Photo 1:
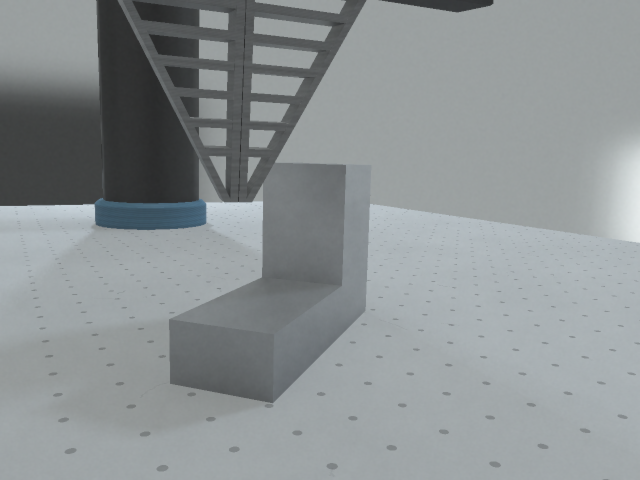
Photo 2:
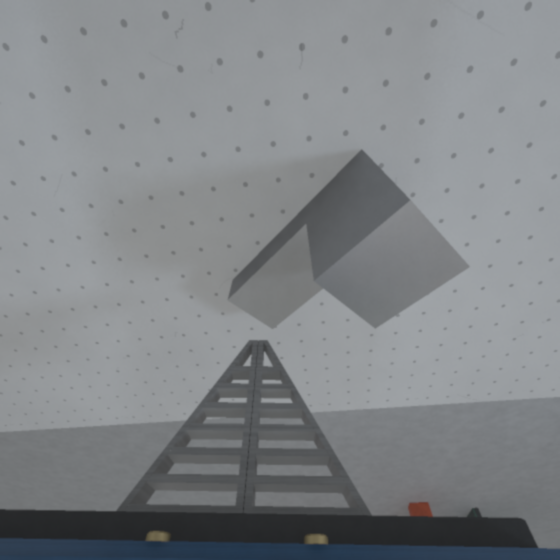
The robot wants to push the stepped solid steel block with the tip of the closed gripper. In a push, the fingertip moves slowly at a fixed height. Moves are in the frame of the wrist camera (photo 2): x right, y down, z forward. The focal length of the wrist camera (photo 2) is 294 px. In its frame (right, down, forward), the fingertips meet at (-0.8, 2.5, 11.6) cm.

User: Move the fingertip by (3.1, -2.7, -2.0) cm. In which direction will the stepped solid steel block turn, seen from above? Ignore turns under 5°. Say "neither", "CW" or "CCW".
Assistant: neither

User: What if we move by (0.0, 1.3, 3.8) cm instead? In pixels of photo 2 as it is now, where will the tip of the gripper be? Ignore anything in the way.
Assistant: (264, 352)

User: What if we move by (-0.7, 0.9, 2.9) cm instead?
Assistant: (249, 349)

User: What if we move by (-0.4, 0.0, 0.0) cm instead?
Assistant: (249, 344)

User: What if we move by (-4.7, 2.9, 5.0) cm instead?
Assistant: (180, 377)

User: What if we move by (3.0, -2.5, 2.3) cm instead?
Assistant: (326, 281)

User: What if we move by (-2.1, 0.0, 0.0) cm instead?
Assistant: (204, 344)

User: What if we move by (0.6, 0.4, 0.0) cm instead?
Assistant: (275, 355)
